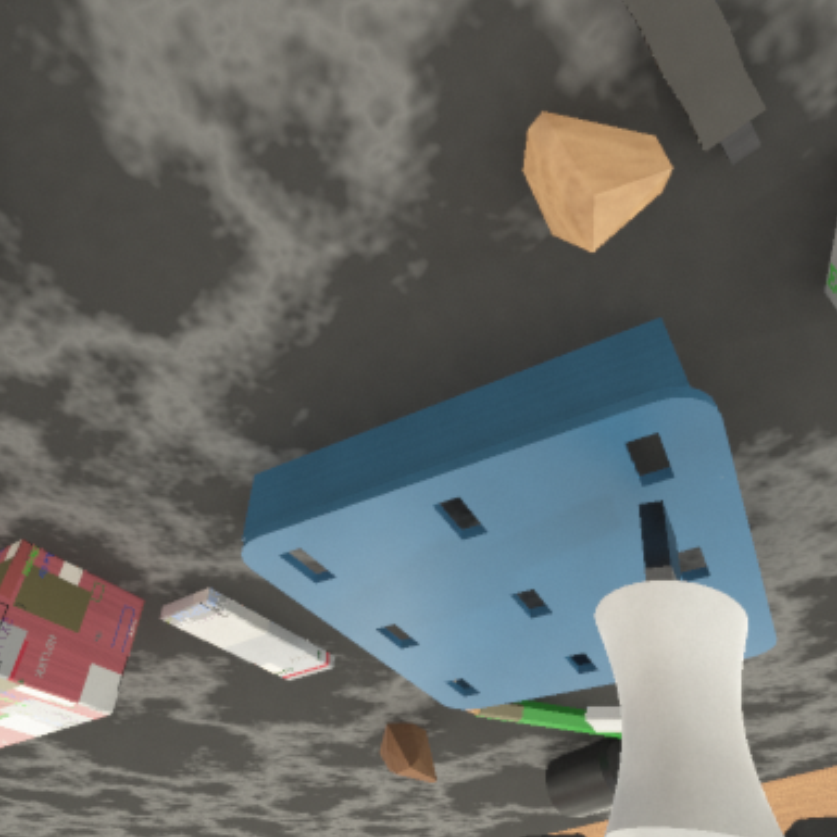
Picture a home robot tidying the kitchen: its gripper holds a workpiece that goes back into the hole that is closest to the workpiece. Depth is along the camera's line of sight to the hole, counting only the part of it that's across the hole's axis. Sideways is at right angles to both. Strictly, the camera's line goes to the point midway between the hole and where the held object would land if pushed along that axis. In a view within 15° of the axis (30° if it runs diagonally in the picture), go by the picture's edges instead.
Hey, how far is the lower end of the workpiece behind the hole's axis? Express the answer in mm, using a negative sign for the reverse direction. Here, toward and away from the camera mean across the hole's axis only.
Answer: +10.9
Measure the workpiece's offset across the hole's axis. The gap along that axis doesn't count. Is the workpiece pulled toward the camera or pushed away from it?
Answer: pushed
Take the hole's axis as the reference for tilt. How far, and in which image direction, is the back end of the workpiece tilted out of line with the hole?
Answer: 8° to the left
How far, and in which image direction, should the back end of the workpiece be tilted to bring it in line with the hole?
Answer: 8° to the right
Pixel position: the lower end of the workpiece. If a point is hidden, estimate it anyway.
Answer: (657, 519)
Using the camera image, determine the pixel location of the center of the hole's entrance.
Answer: (650, 460)
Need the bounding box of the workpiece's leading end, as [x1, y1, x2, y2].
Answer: [639, 500, 674, 537]
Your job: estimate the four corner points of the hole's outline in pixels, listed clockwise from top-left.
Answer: (623, 443), (658, 432), (674, 477), (642, 487)
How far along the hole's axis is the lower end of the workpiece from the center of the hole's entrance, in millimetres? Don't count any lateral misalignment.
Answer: 6.6 mm
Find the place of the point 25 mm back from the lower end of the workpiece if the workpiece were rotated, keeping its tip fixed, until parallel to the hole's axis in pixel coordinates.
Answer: (693, 634)
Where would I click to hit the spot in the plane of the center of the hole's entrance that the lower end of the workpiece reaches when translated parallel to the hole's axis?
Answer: (649, 493)
